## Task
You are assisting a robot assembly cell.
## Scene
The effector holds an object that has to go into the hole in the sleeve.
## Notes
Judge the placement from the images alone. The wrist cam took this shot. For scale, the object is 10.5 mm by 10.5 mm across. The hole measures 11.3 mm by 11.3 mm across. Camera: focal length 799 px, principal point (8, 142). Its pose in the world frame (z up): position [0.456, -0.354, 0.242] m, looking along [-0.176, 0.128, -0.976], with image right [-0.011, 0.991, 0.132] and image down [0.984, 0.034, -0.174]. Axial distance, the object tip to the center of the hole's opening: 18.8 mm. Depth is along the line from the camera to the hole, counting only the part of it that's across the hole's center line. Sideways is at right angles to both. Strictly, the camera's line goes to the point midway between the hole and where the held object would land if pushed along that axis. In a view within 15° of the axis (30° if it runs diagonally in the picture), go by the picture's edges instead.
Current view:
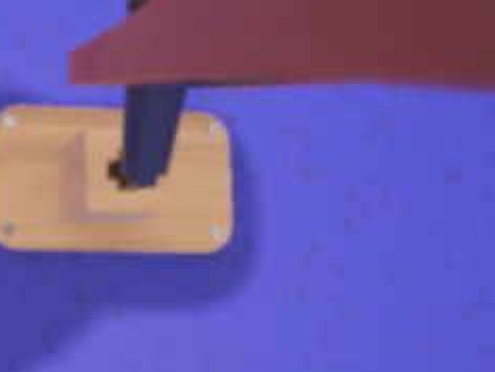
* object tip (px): (143, 167)
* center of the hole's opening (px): (127, 170)
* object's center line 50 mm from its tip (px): (154, 89)
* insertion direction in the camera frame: [-0.13, 0.17, 0.98]
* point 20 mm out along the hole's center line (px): (151, 158)
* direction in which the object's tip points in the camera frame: [0.12, 0.31, 0.94]
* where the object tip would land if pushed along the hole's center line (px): (122, 178)
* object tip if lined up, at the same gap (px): (149, 159)
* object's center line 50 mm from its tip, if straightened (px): (227, 127)

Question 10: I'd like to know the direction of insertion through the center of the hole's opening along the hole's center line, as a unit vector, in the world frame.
[0.00, 0.00, -1.00]

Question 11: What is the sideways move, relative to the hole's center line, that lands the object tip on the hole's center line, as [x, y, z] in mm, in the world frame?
[-2.1, 1.4, 0.0]

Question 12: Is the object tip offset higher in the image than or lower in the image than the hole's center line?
lower

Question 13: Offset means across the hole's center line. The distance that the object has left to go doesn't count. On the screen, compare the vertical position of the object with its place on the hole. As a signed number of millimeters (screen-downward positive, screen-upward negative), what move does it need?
-1 mm

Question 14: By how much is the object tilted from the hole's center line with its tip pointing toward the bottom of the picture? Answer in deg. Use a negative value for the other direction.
14

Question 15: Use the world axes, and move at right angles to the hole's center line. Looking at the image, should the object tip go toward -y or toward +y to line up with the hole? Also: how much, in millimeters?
+y, 1 mm

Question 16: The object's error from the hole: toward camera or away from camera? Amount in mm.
Toward camera, 2 mm.

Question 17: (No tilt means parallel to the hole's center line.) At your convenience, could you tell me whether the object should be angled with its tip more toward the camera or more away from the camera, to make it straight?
Toward

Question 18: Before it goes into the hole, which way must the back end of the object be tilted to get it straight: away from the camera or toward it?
The back end must be tilted 10° away from the camera.
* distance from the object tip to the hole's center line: 3 mm
